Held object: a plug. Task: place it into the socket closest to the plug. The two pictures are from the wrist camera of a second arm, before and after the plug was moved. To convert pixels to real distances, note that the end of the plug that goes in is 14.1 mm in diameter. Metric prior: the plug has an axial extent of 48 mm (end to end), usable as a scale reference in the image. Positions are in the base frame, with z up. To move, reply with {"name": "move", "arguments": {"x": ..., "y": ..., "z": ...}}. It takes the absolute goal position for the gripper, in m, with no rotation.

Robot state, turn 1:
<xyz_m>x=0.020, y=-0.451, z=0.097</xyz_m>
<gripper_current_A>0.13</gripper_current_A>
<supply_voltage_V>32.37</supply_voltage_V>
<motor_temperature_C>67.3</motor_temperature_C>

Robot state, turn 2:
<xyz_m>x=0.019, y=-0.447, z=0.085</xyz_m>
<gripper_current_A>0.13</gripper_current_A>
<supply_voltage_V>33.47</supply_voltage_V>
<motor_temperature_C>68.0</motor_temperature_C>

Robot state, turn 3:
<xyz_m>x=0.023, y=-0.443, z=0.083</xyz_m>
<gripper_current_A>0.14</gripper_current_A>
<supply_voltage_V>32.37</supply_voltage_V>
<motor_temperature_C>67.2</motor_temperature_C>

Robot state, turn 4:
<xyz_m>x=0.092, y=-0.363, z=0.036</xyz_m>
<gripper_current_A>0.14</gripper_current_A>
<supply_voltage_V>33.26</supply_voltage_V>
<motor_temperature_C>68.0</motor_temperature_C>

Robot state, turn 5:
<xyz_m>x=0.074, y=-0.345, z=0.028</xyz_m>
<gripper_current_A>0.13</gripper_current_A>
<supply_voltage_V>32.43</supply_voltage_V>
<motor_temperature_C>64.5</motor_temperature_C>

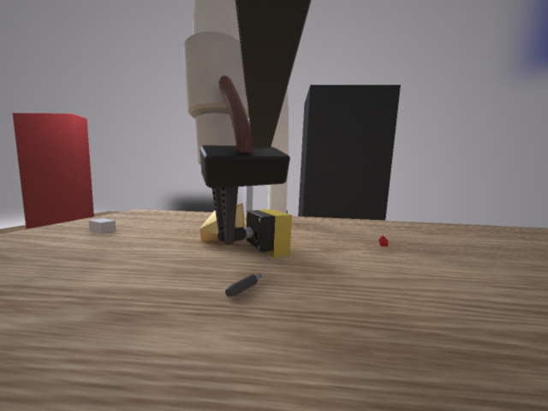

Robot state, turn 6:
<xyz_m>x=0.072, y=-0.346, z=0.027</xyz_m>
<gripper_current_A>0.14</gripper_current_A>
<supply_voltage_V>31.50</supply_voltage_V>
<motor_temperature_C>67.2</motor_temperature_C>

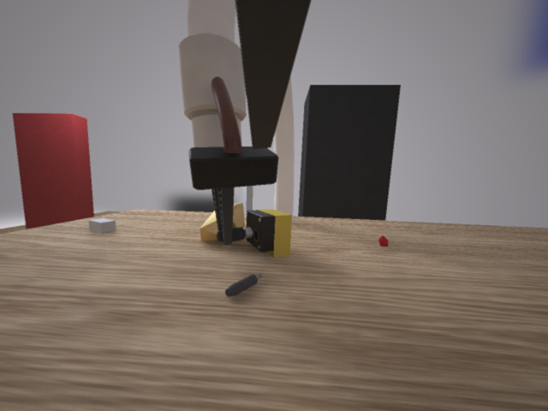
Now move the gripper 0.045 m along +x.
{"name": "move", "arguments": {"x": 0.117, "y": -0.346, "z": 0.027}}
